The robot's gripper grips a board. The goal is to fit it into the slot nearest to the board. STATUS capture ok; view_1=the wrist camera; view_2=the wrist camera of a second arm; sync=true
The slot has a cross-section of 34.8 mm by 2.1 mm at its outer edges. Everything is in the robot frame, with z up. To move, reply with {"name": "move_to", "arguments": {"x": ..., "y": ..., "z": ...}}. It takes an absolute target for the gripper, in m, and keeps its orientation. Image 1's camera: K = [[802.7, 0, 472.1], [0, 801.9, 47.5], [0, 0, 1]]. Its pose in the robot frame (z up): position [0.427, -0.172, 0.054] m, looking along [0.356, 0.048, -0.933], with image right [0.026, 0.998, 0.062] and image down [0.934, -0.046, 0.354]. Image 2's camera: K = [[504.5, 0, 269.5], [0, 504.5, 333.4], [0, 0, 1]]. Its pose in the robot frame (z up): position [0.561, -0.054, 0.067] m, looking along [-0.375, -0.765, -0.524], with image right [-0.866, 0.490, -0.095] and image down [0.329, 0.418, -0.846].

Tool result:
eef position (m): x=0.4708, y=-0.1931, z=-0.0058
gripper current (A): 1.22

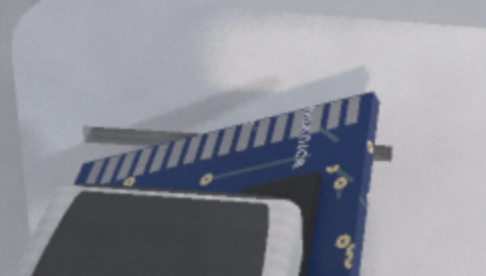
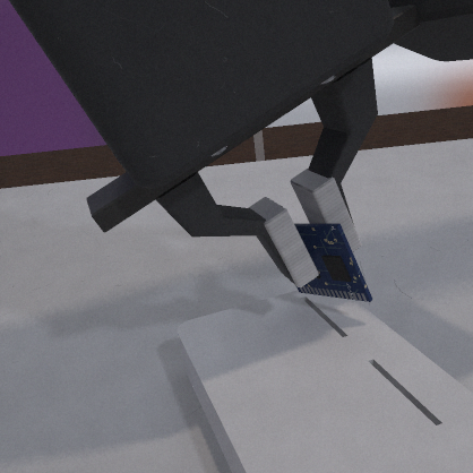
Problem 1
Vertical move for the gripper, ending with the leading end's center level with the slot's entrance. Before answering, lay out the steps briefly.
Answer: Now at x=0.4708, y=-0.1931, z=-0.0058
Move by x=0.0000, y=0.0000, z=-0.0069
x: 0.4708 + 0.0000 = 0.4708
y: -0.1931 + 0.0000 = -0.1931
z: -0.0058 - 0.0069 = -0.0127
Final answer: {"name": "move_to", "arguments": {"x": 0.4708, "y": -0.1931, "z": -0.0127}}
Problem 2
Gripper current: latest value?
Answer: 1.22 A
